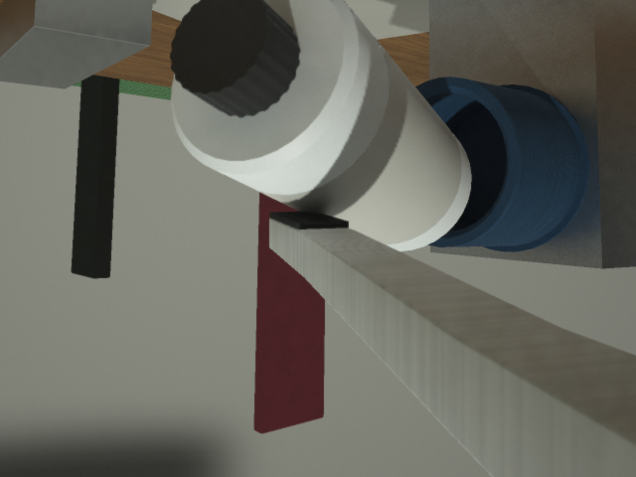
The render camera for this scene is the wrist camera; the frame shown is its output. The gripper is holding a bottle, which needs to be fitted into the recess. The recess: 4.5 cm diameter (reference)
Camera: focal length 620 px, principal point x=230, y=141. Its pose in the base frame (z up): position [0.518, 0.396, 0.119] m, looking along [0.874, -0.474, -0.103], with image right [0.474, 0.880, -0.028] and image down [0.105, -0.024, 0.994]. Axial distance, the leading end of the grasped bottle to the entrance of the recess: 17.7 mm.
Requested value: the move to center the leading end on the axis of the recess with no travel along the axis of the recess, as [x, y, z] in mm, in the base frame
[-0.1, 0.3, -7.8]

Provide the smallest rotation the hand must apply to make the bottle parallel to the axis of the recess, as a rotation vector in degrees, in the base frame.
[-6, 11, 22]

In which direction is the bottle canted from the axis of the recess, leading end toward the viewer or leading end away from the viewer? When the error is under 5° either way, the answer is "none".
away

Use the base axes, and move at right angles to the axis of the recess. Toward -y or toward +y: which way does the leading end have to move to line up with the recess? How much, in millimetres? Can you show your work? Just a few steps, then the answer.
Move toward the bottom of the picture ≈ -7.8 mm, along [0.04, -0.08, 1.00]
Move away from the viewer ≈ 0.4 mm, along [0.47, -0.88, -0.09]
y: -7.8 × -0.08 + 0.4 × -0.88 = 0.3 mm
Answer: 0.3 mm +y

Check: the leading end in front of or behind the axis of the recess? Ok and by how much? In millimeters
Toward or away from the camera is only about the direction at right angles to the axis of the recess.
0.4 mm in front

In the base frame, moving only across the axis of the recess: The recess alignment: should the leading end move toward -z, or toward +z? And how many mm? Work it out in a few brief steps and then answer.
Move toward the bottom of the picture ≈ -7.8 mm, along [0.04, -0.08, 1.00]
Move away from the viewer ≈ 0.4 mm, along [0.47, -0.88, -0.09]
z: -7.8 × 1.0 + 0.4 × -0.09 = -7.8 mm
Answer: 7.8 mm -z

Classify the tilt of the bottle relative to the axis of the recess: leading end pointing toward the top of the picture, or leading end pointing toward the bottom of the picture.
down

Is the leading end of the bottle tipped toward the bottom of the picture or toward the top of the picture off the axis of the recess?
down
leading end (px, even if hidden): x=400, y=183
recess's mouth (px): x=438, y=161
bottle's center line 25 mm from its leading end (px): x=370, y=159
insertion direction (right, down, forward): [0.83, 0.08, 0.55]
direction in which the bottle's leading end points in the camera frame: [0.54, 0.31, 0.78]
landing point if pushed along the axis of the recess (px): x=438, y=185
